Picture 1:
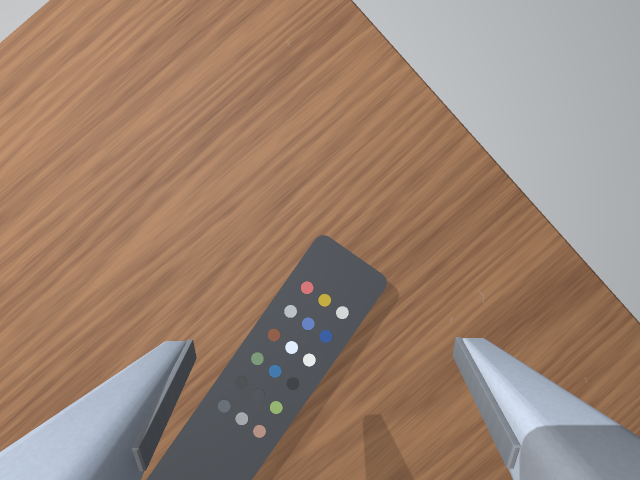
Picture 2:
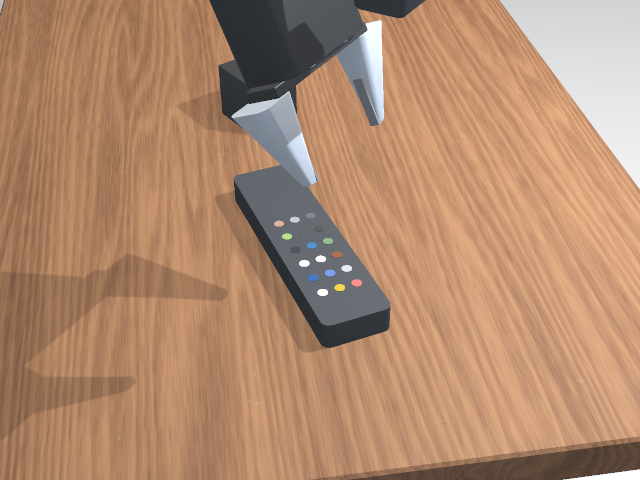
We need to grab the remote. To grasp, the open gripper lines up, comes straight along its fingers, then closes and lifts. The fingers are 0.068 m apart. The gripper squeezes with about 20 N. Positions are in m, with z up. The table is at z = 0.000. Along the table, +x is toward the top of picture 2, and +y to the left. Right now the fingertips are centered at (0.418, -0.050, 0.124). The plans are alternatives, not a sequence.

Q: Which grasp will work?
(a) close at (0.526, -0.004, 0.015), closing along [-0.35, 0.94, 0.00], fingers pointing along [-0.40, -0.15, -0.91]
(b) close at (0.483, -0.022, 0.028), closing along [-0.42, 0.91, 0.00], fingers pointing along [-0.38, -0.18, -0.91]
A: (a)
